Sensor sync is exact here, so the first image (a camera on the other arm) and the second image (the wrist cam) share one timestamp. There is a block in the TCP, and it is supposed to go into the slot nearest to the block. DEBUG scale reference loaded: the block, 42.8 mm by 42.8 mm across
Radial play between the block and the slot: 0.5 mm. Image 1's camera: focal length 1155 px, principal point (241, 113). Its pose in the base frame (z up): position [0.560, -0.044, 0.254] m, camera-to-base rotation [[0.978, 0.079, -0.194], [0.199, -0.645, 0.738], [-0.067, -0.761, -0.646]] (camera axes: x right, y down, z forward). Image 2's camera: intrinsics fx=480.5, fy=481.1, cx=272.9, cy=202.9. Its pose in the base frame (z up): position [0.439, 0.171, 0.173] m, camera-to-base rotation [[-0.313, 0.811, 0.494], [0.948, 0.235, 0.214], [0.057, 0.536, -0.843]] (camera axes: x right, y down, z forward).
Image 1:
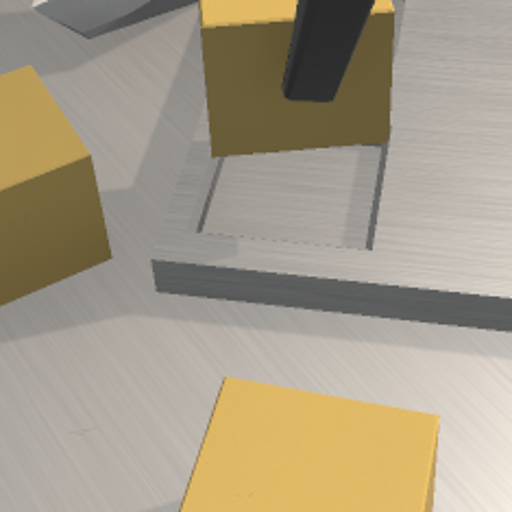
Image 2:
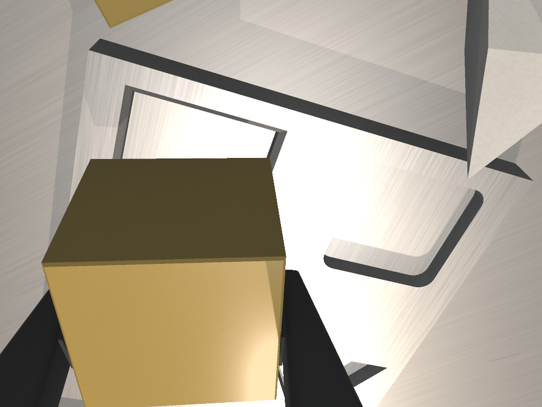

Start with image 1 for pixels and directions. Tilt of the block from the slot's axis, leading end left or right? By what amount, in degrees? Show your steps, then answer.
Leading end at (290, 97)
20 mm back along its center line: (289, 32)
If it were straight, that would be at (287, 34)
The difference has a component of 1.8 px right
At about 4.11 px/mm, that's 1.8 / 4.11 = 0.4 mm
Its back end leans asin(0.4 / 20) = 1° that way, so its leading end points left
So: Left, 1 degree
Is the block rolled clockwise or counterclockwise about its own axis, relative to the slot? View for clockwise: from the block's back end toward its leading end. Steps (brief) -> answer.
Across its leading end, its midline runs from (209, 104) to (372, 90)
Matched to the slot, that would run from (210, 90) to (372, 104)
So it's rolled about 16° counterclockwise
So: Counterclockwise
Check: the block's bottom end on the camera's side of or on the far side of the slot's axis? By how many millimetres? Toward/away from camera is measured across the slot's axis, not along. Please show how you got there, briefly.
Image 1: leading end at (290, 97), slot at (293, 176)
Image 2: leading end at (187, 228), slot at (190, 178)
Let g be the gap along the axis, d the offset away from image 1's camera, and s the offset to the right in image 1
s ≈ 0.4 mm
In image 1 it looks 20.0 mm out along the axis: 0.73 g + 0.69 d = 20.0
In image 2 it looks 1.5 mm across the axis (right is positive): 0.99 d + 0.13 s = 1.5
Solving: g = 26.0 mm, d = 1.5 mm
So: Far side, 1.5 mm
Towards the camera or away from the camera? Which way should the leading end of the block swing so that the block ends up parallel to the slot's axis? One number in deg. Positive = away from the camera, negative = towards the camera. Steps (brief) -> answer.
If it were straight, the block would be seen about 50° from end-on
It's seen about 52° from end-on
Its back end leans 52 - 50 = 2° away from the camera, so its leading end points towards the camera
So: 2
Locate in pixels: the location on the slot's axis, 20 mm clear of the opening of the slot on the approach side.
(290, 119)
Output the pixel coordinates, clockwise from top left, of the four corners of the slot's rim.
(230, 116), (384, 129), (365, 243), (195, 226)
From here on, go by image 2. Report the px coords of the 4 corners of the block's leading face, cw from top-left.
(93, 159), (267, 158), (263, 283), (118, 288)
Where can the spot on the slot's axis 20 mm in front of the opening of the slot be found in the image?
(184, 213)
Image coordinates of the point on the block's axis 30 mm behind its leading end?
(178, 311)
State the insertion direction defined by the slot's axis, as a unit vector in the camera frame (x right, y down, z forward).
[-0.06, -0.54, 0.84]
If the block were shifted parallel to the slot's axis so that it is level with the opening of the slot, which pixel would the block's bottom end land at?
(195, 179)
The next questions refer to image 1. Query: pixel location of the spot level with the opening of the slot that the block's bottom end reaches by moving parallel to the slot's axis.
(294, 172)
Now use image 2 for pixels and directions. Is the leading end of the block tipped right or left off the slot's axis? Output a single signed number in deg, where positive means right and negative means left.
-2
